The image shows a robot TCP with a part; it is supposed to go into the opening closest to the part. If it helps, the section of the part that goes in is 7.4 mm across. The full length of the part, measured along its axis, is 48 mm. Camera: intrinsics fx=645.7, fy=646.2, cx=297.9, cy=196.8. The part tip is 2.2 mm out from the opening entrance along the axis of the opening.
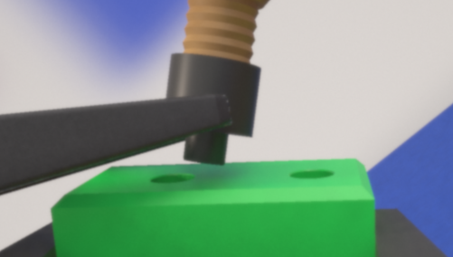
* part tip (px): (203, 162)
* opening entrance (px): (172, 178)
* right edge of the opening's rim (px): (194, 176)
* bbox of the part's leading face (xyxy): [182, 159, 224, 165]
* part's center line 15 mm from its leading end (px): (214, 76)
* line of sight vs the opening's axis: 78.5 degrees
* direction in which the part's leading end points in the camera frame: [-0.14, 0.99, 0.07]
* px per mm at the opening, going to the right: 5.9
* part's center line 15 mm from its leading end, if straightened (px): (197, 75)
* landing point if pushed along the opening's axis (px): (204, 175)

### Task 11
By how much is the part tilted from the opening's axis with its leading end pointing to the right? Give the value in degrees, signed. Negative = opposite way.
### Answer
-11.7

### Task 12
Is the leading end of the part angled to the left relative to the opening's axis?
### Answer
yes

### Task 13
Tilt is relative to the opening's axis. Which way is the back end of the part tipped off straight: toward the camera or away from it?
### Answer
The back end is tipped away from the camera.

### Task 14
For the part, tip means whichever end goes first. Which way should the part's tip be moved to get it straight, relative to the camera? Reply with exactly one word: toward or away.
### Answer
away

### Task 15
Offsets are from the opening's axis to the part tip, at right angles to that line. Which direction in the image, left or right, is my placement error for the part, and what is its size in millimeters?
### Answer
Right, 6 mm

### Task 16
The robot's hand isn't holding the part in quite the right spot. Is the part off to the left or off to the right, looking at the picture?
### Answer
It's off to the right.
